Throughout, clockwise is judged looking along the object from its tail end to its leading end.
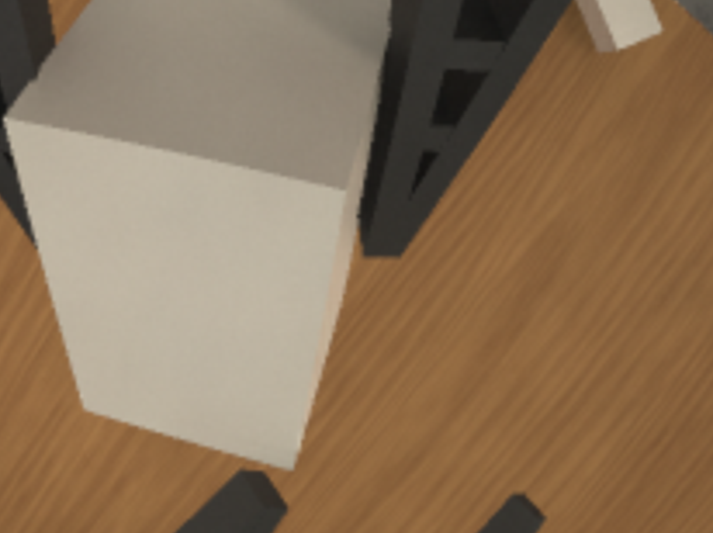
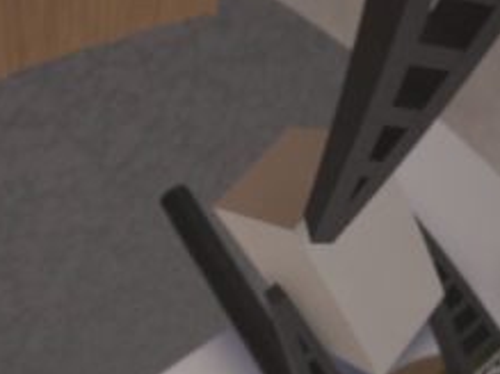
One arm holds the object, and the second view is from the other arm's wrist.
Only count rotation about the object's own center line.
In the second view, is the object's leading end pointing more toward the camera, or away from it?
Toward
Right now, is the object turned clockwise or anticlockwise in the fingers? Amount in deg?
17.5 degrees clockwise
